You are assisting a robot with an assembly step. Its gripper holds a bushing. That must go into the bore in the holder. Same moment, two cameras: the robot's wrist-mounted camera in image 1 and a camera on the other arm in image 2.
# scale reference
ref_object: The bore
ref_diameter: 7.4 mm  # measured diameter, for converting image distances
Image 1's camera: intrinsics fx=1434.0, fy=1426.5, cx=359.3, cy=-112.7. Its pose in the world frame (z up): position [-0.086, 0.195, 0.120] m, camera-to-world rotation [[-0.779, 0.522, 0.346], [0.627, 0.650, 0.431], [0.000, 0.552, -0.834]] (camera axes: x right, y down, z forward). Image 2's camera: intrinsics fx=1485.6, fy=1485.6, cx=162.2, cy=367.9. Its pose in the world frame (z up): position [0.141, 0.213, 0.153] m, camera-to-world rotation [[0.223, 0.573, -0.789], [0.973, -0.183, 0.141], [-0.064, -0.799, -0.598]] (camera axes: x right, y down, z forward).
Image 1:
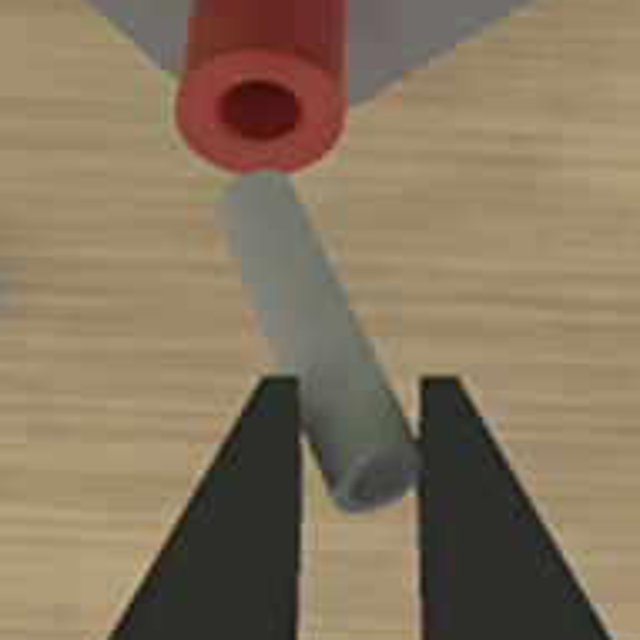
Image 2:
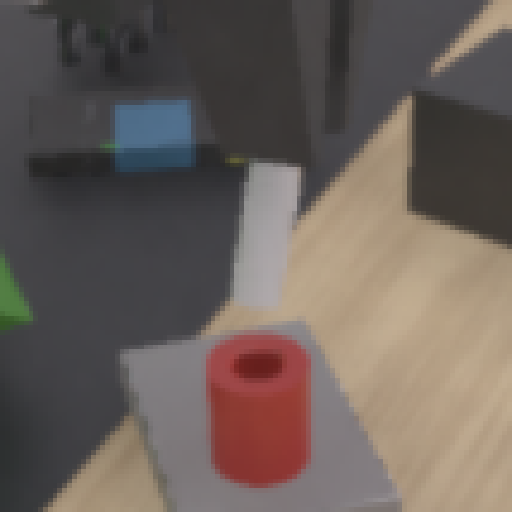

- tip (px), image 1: (253, 201)
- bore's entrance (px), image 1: (259, 115)
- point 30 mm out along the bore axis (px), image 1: (235, 404)
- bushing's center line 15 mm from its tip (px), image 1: (317, 342)
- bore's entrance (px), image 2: (257, 362)
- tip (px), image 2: (255, 301)
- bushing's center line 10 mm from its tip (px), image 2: (266, 231)
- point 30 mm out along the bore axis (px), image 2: (251, 179)
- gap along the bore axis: 10 mm
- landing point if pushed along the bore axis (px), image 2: (257, 362)
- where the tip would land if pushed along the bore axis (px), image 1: (260, 115)

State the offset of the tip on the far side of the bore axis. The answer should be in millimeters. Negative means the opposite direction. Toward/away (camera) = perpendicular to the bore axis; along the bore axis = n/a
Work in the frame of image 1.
0

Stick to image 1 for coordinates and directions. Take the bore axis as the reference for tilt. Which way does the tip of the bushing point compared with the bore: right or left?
Left

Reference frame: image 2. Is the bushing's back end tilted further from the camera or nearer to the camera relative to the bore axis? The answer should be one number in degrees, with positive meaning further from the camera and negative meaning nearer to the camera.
20
